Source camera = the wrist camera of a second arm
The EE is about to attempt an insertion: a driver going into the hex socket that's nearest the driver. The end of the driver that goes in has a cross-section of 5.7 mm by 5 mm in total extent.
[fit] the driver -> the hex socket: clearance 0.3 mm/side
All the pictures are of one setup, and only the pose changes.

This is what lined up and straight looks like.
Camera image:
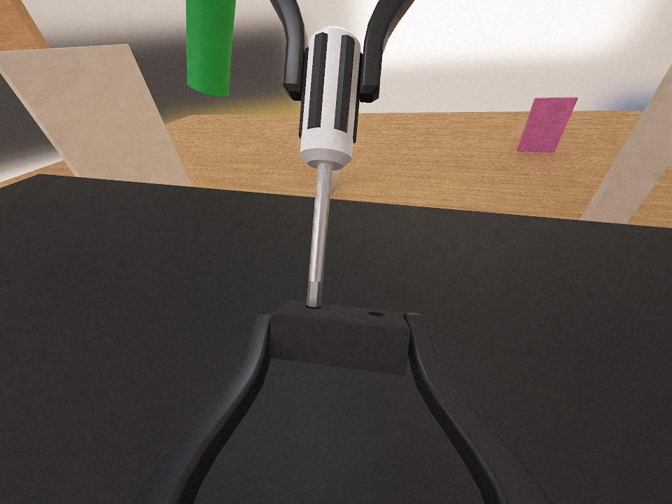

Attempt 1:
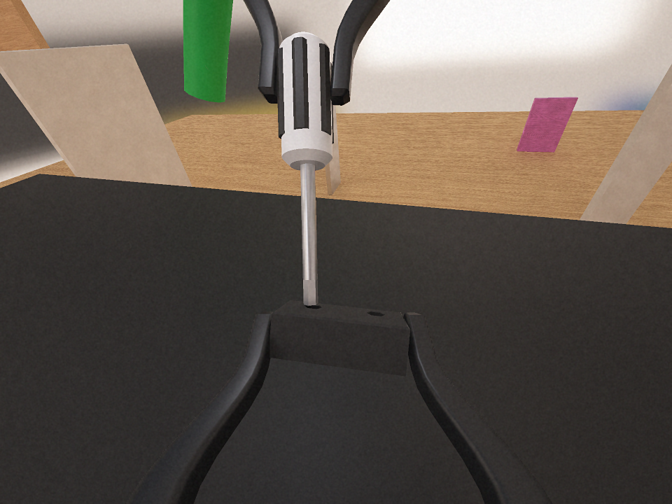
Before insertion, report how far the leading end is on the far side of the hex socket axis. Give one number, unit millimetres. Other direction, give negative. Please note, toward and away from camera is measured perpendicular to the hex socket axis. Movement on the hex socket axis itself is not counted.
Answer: 0.8

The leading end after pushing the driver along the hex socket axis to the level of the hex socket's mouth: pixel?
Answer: (310, 305)

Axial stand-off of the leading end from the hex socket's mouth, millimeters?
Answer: 0.4 mm

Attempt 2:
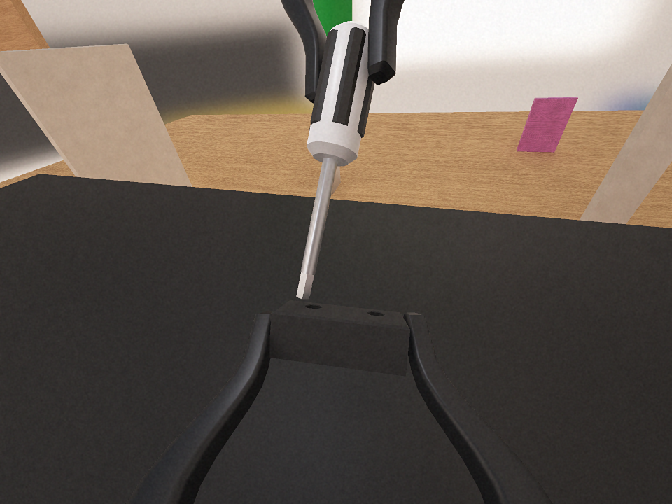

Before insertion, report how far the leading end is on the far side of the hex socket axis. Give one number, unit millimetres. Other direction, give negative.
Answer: 1.1

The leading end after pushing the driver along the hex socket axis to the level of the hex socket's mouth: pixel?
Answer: (302, 305)

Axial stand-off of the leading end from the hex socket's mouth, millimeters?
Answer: 2.7 mm

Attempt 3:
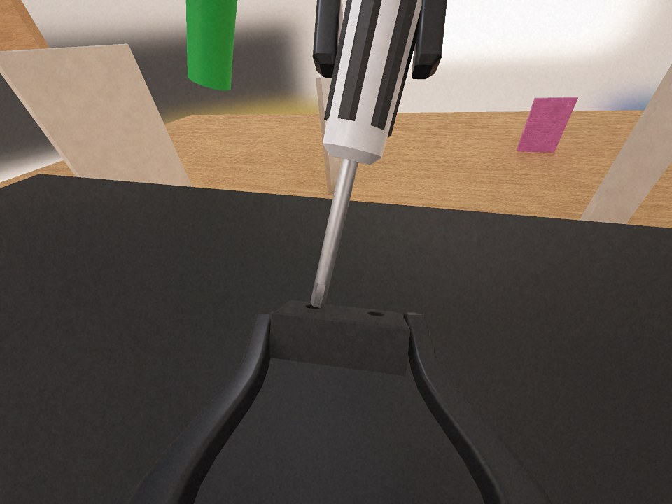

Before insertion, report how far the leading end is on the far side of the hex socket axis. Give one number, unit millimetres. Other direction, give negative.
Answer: -0.3

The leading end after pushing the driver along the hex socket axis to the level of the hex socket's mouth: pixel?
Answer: (317, 307)

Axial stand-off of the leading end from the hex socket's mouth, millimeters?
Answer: 0.9 mm

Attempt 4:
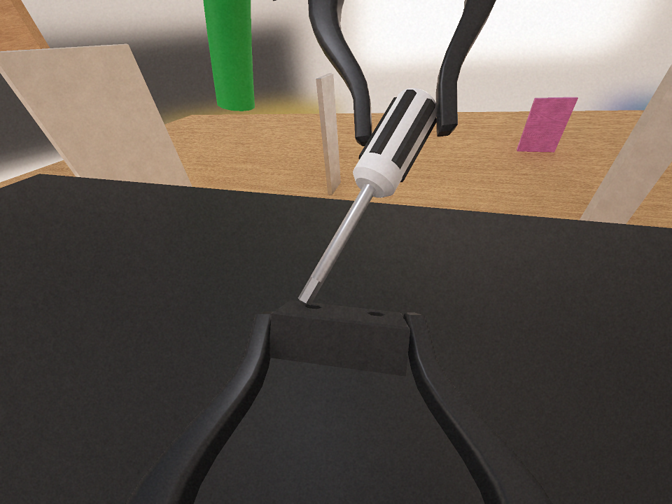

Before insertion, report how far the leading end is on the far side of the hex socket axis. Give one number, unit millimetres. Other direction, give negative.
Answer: 0.9

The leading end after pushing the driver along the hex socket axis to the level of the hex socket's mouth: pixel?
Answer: (303, 305)

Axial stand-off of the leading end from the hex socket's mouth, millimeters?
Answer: 1.1 mm

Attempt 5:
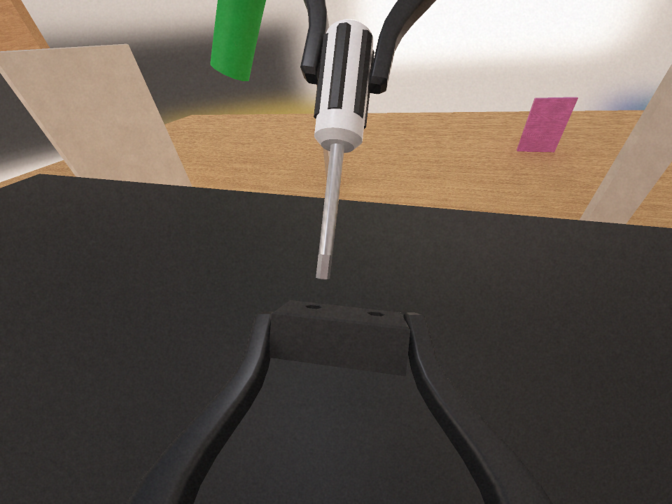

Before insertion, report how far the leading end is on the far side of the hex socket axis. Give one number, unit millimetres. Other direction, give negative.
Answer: 4.9

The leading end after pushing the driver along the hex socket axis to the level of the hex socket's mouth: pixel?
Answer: (320, 304)

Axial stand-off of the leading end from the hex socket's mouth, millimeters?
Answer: 10.2 mm

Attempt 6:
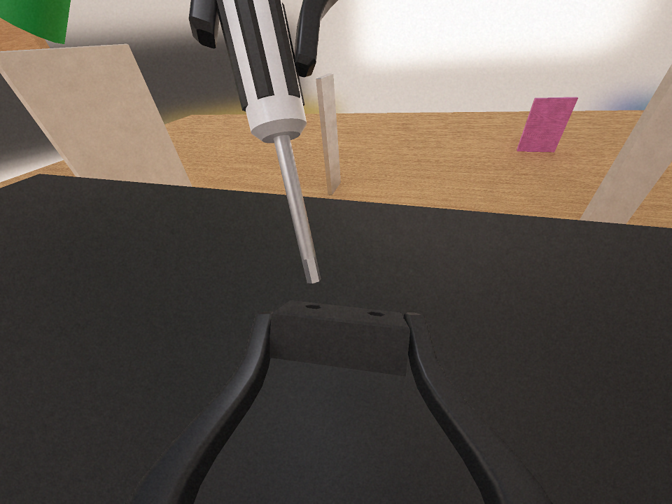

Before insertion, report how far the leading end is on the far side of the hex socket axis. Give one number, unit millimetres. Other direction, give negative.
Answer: 1.5

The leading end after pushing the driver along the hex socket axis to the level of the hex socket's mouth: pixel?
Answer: (312, 305)

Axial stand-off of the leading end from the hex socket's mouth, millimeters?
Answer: 9.4 mm

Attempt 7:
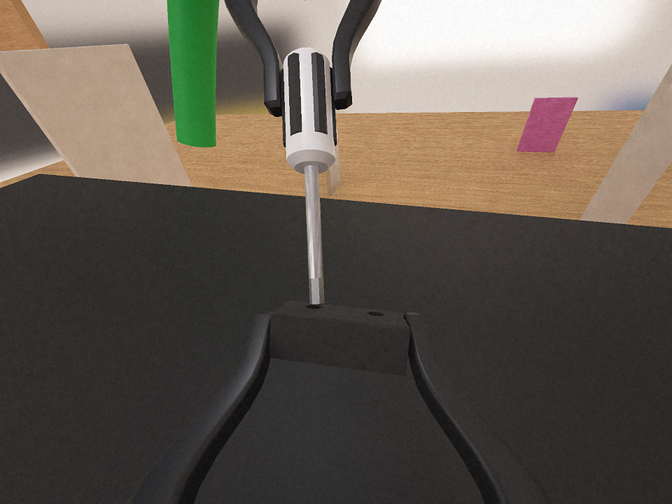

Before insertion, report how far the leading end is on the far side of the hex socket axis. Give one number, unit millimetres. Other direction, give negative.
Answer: -0.9

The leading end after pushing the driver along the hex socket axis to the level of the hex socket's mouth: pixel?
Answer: (316, 307)

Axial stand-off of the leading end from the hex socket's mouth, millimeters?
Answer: 1.2 mm
